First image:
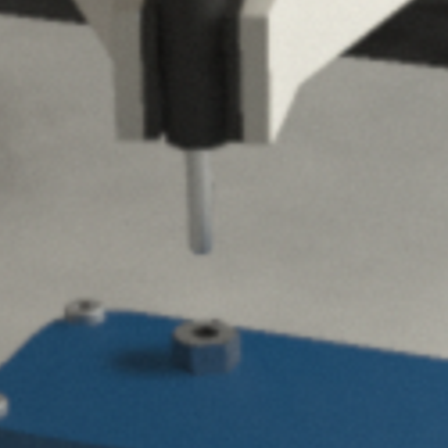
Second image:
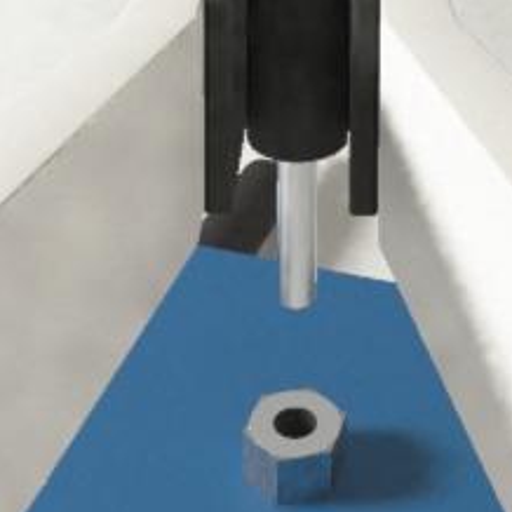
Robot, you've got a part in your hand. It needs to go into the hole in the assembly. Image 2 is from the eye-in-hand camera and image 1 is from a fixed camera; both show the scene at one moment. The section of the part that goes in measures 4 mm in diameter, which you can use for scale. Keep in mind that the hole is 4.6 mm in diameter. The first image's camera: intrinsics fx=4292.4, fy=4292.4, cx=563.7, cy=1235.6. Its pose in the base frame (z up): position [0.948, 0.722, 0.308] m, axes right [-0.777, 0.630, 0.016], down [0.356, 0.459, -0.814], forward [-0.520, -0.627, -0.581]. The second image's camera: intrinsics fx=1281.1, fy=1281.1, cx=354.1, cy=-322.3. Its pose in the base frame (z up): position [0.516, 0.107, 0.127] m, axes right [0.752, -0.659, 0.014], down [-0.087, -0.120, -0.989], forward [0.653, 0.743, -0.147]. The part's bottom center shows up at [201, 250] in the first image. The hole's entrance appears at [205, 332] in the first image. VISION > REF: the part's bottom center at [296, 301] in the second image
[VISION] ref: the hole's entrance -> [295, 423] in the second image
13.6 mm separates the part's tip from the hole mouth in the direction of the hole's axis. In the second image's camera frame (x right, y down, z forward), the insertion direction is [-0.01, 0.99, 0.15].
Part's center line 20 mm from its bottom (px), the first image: [197, 126]
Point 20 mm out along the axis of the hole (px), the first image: [200, 211]
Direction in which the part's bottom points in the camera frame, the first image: [-0.01, 0.82, 0.58]
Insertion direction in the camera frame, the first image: [-0.02, 0.81, 0.58]
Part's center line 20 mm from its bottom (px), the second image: [298, 117]
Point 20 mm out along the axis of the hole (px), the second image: [296, 244]
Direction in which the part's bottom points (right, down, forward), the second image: [-0.01, 0.99, 0.15]
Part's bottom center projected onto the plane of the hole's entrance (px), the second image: [295, 422]
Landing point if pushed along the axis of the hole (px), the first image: [204, 332]
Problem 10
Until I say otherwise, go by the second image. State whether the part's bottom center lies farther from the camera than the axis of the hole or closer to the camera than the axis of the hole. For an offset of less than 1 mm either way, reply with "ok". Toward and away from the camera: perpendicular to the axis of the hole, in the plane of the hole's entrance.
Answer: ok
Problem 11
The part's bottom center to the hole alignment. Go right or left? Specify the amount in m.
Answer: 0.000 m
